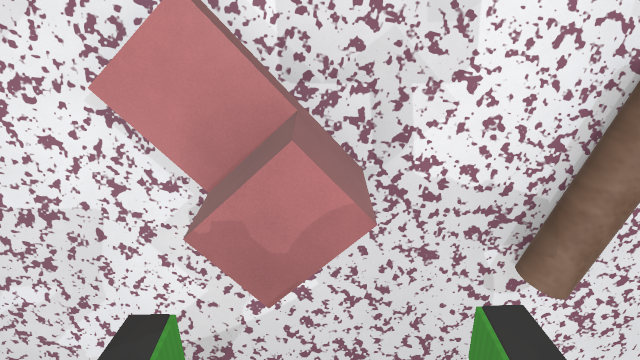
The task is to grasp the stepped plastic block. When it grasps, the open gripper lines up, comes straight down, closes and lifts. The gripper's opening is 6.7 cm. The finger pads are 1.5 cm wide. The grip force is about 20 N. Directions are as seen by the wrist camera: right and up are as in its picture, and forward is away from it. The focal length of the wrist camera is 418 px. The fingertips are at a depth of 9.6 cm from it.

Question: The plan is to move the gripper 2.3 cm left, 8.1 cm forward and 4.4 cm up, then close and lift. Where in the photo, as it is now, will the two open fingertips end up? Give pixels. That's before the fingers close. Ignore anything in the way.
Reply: (191, 164) and (348, 160)

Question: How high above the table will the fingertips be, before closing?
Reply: 2.3 cm

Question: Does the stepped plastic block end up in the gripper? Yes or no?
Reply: No
